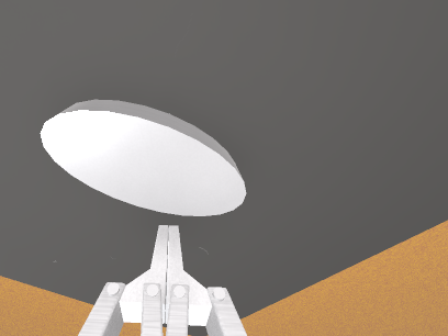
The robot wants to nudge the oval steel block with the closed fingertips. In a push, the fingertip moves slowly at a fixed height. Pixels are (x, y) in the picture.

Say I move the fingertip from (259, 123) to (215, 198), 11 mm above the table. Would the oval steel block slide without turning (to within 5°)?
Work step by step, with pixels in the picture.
In the picture, it goes mostly down.
The center of mass is at (152, 162). Projected to the push's height, it's at (151, 166).
The push's line passes right of the center of mass.
Pushing down, right of the center of mass, turns it clockwise.
Answer: No
